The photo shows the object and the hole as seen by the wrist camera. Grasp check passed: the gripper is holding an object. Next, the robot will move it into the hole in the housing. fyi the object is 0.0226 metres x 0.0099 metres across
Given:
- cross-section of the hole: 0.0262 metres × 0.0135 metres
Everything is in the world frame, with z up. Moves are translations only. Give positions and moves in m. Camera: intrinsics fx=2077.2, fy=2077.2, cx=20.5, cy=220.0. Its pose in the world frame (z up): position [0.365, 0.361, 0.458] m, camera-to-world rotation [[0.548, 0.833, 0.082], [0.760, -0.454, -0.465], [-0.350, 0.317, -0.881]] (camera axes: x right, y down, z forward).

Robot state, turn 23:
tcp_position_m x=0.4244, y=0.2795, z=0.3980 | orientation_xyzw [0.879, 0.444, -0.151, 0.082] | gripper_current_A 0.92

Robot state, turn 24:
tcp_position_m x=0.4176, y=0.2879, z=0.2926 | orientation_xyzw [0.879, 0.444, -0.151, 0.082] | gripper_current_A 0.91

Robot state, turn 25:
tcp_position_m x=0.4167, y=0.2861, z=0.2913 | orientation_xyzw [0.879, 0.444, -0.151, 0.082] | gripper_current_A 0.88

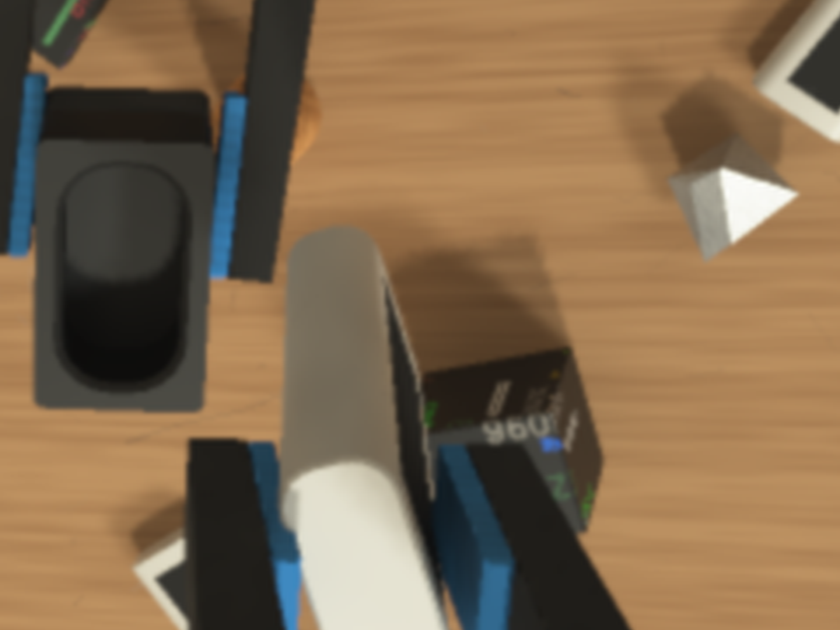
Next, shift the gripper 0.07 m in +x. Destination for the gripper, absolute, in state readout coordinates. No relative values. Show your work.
Now at x=0.4167, y=0.2861, z=0.2913
Move by x=0.0700, y=0.0000, z=0.0000
x: 0.4167 + 0.0700 = 0.4867
y: 0.2861 + 0.0000 = 0.2861
z: 0.2913 + 0.0000 = 0.2913
Final answer: x=0.4867, y=0.2861, z=0.2913
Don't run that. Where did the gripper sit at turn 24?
x=0.4176, y=0.2879, z=0.2926
